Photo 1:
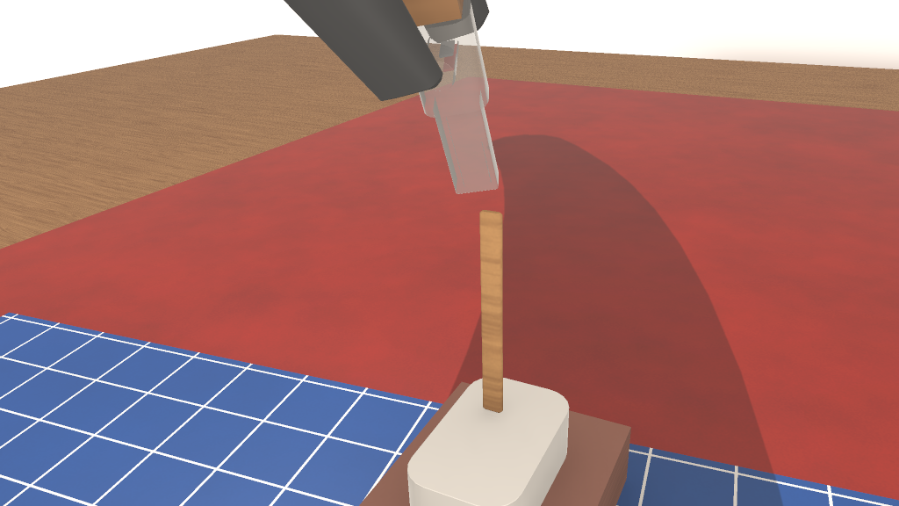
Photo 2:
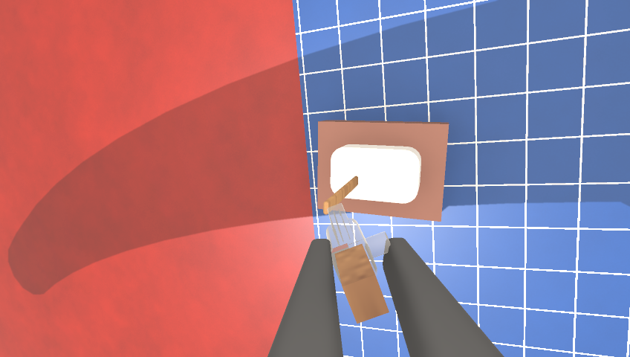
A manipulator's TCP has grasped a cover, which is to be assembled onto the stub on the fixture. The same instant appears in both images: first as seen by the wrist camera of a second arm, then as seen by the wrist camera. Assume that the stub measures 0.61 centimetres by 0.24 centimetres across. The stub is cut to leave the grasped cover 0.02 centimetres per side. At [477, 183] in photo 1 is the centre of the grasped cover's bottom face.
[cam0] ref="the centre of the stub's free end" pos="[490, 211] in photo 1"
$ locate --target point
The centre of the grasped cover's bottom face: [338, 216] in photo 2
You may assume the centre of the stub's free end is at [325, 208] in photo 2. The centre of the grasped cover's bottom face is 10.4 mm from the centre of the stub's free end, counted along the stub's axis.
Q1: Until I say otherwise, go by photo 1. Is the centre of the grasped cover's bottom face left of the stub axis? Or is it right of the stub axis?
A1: Left
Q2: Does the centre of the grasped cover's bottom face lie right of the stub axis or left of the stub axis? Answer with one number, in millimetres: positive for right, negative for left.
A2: -3.2
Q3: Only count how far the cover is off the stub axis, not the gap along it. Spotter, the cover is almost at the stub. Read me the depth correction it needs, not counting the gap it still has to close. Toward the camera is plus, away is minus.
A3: -8.3 mm
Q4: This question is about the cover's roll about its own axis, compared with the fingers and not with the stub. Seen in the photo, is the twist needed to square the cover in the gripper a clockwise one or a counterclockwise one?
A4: It's a clockwise twist.
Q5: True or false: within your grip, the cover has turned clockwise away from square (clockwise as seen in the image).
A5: False
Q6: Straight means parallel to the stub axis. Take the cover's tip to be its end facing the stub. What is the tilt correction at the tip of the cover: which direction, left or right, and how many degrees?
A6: Left, 10°
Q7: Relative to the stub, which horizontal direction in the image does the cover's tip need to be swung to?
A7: Left
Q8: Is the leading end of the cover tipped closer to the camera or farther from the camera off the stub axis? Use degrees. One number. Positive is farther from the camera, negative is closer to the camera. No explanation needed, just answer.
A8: 20
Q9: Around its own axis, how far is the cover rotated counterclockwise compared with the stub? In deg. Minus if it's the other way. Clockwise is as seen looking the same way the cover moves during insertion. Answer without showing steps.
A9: 21
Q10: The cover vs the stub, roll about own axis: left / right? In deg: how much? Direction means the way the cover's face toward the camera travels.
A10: Right, 21 degrees
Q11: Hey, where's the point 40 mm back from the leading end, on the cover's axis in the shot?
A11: [439, 29]
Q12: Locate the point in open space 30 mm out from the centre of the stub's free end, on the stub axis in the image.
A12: [489, 93]
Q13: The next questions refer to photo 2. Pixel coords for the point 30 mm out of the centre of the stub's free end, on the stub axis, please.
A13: [300, 230]
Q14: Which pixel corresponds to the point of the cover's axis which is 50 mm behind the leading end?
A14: [358, 275]
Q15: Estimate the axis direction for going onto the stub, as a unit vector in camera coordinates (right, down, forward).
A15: [0.34, -0.19, 0.92]
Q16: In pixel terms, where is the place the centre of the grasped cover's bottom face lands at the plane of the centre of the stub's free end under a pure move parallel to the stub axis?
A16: [344, 209]
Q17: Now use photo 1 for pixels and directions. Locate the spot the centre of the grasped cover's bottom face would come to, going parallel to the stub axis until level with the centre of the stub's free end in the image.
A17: [478, 224]
